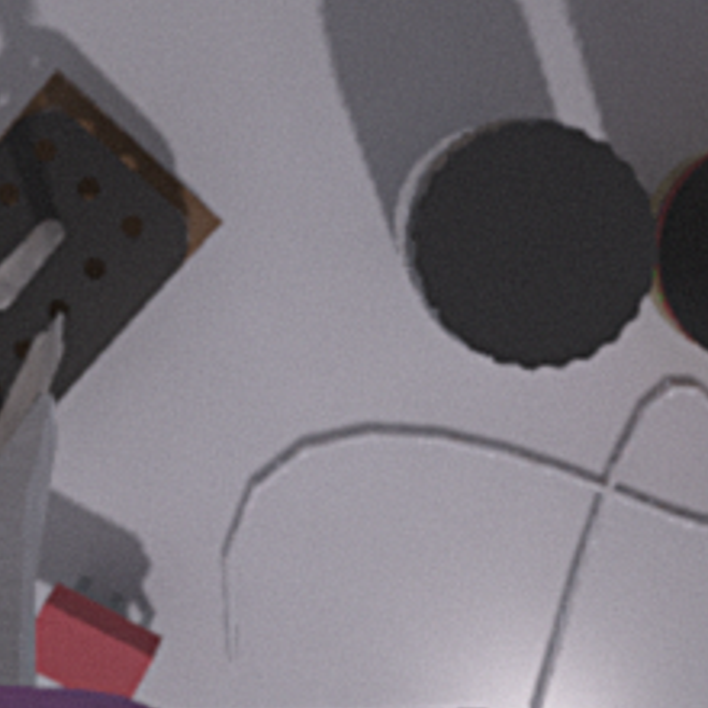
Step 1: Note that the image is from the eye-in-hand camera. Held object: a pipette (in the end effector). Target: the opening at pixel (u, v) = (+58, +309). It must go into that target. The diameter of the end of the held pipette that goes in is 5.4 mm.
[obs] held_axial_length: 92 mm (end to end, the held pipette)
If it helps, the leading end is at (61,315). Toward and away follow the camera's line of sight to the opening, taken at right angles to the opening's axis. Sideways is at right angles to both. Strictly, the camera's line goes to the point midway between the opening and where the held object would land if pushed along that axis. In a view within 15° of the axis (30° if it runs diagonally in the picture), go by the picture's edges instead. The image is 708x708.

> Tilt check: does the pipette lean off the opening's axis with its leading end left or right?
left
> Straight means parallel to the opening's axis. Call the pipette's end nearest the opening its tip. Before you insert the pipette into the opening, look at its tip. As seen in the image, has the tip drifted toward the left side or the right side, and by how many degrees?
The left side, 2 degrees
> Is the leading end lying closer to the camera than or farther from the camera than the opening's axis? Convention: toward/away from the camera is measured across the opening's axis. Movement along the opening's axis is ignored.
closer
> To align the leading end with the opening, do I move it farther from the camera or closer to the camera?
farther
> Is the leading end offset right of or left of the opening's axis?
right
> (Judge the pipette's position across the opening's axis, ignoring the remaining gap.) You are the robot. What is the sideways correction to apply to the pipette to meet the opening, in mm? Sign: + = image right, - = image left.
-2 mm
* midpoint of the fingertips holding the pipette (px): (21,415)
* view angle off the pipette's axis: 18 deg
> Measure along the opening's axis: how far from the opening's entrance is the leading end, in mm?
Can't tell exactly from this far: probably 7 to 35 mm. A closer look would help.
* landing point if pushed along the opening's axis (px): (74,293)
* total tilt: 2 deg
